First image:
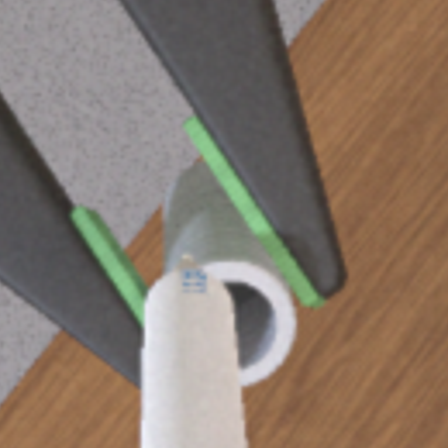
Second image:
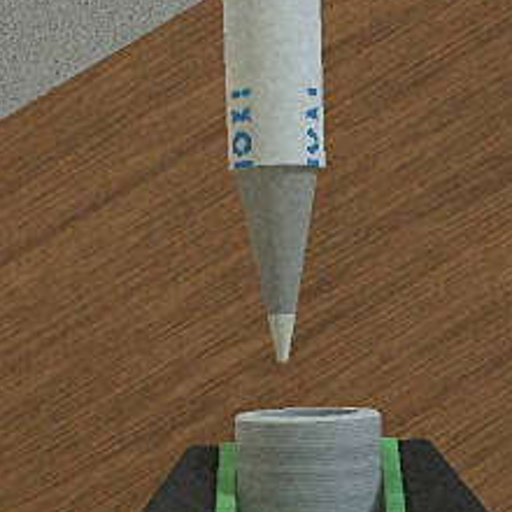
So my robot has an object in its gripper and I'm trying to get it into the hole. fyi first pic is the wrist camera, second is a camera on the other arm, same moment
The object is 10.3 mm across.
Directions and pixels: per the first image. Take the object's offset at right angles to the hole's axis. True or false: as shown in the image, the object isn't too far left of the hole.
False
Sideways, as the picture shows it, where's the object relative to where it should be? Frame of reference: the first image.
Too far left
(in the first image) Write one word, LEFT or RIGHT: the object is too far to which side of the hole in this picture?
LEFT
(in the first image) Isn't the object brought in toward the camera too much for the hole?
Yes
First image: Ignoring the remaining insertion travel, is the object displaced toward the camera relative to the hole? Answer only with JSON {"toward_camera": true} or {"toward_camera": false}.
{"toward_camera": true}
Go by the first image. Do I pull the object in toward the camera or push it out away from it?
Push it out away from the camera, 12 mm.
